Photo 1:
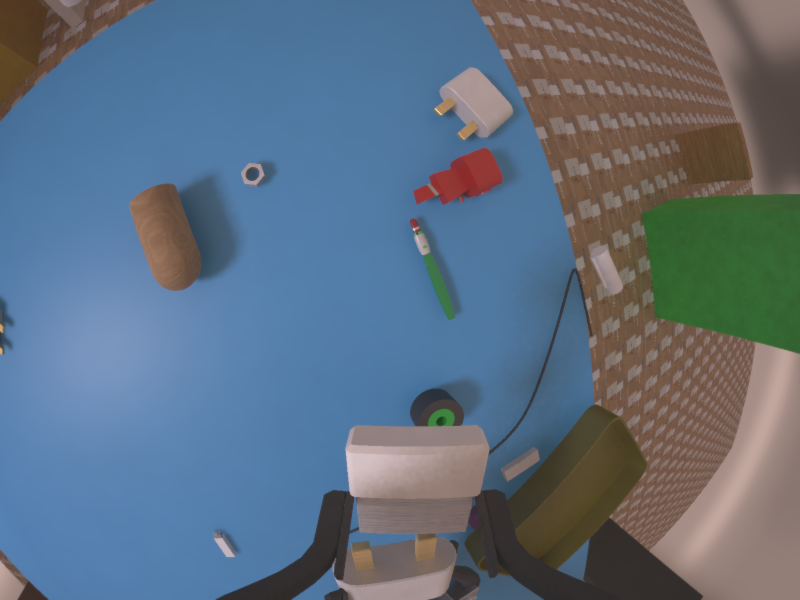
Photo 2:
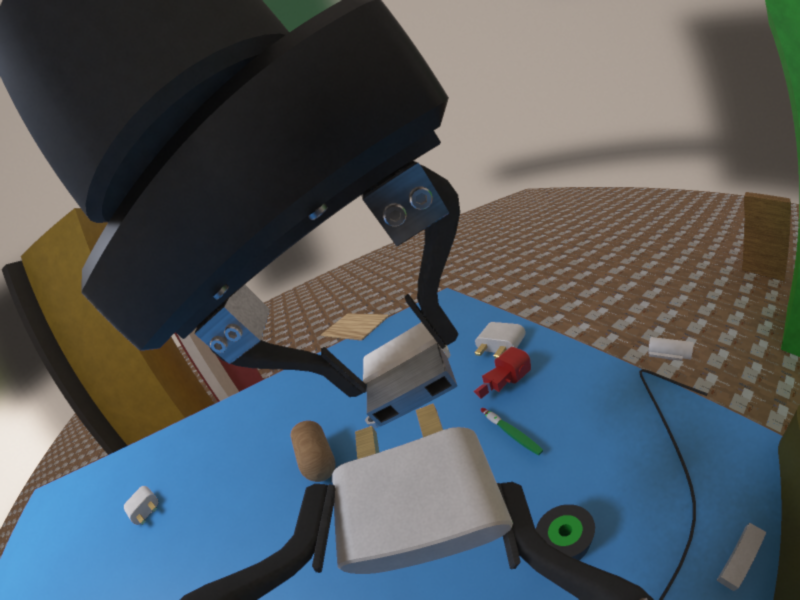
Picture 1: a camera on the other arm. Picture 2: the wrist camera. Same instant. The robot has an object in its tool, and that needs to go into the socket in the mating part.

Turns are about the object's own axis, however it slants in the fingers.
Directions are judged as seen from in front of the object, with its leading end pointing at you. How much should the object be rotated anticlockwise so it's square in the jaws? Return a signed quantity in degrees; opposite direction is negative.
21
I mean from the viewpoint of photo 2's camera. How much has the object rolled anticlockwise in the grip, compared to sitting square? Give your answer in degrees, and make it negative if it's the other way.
21
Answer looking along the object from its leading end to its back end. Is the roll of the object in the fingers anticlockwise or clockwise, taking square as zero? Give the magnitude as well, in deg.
21 degrees clockwise
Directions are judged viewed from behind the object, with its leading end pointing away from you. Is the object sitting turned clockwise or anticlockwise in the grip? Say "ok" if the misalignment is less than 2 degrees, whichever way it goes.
Anticlockwise
